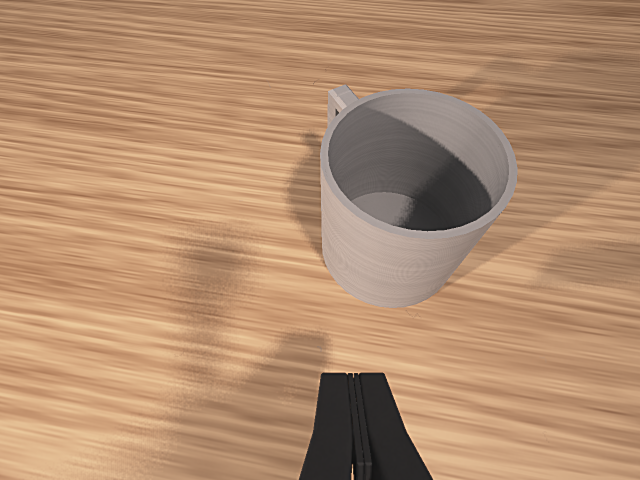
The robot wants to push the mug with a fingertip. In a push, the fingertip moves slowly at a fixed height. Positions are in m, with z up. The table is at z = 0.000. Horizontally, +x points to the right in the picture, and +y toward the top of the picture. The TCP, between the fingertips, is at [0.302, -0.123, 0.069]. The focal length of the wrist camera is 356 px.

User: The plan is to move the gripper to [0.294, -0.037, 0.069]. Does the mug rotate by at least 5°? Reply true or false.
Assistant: true

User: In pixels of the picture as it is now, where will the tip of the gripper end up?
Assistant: [327, 196]
